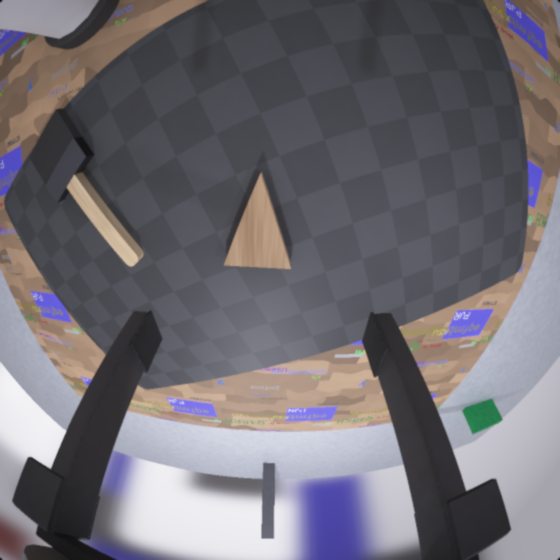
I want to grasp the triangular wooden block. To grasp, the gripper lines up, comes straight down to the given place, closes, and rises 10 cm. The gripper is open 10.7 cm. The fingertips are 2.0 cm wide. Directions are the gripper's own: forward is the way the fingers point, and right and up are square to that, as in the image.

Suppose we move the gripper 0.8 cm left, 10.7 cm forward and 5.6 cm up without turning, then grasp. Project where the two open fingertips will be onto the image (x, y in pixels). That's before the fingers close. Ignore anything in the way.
(190, 179) and (325, 176)

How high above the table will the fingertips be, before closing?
0.3 cm

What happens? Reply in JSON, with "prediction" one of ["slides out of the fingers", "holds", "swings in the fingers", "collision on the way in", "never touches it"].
{"prediction": "holds"}
